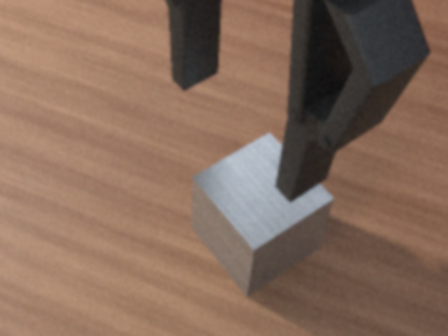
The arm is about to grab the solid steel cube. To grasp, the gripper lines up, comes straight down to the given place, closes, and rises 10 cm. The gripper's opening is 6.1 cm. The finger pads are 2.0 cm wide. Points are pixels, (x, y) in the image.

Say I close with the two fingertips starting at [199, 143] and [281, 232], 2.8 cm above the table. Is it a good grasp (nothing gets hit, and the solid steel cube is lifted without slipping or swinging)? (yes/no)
no
